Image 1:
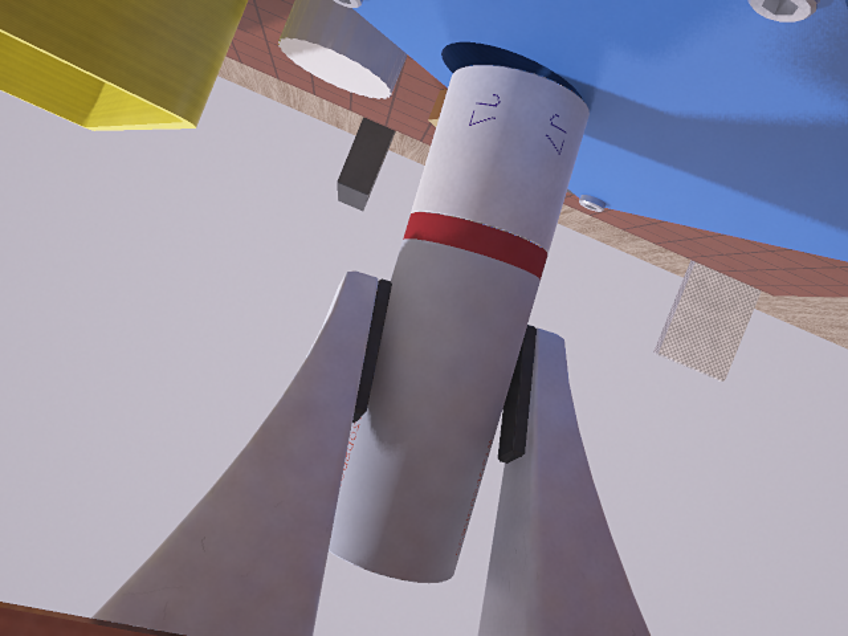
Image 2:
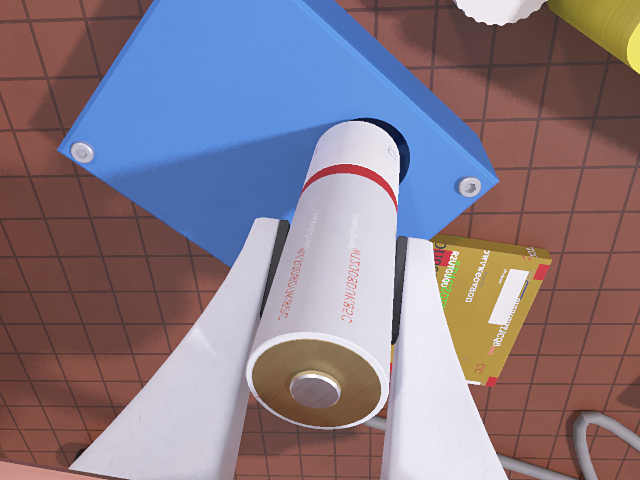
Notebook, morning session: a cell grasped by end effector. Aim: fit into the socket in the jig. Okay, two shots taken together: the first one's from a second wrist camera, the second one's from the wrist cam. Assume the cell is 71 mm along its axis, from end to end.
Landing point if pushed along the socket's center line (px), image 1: [523, 88]
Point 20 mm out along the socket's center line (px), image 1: [460, 208]
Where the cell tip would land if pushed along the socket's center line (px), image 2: [356, 158]
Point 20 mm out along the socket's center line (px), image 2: [366, 200]
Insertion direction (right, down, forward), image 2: [0.04, -0.55, 0.83]
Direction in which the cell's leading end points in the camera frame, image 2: [0.14, -0.58, 0.80]
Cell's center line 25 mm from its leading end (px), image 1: [472, 257]
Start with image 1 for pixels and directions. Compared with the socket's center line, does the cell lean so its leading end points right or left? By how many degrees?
6° left
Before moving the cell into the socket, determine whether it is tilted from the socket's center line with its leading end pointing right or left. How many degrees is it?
6° left
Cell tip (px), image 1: [520, 95]
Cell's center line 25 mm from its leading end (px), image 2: [346, 216]
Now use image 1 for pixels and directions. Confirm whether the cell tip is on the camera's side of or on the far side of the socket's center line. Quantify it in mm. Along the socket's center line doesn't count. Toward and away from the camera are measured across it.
1 mm to the far side
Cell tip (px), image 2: [356, 160]
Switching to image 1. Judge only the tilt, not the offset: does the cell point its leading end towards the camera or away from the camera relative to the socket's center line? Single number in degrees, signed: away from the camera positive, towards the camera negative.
1
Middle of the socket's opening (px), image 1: [511, 82]
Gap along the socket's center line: 1 mm
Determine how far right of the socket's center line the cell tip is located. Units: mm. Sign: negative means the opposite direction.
2
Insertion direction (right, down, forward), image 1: [0.38, -0.93, 0.00]
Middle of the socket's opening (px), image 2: [364, 160]
